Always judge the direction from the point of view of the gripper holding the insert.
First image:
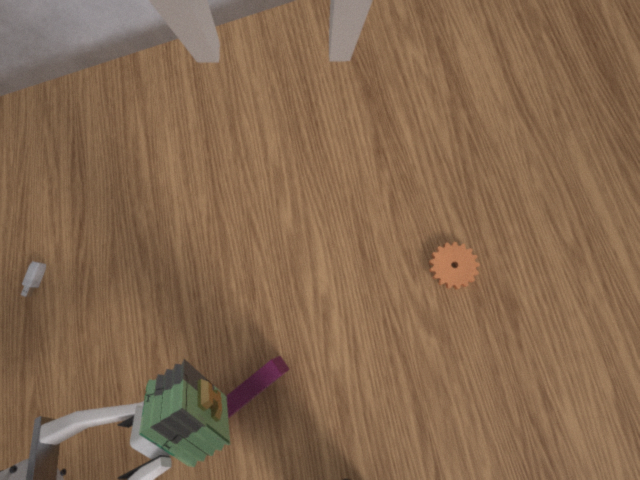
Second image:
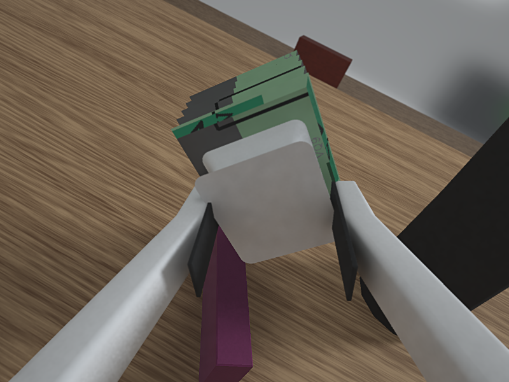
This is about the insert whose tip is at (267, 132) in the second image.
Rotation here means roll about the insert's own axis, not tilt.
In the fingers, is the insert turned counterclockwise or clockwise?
Counterclockwise
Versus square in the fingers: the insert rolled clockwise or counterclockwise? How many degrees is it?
19° counterclockwise
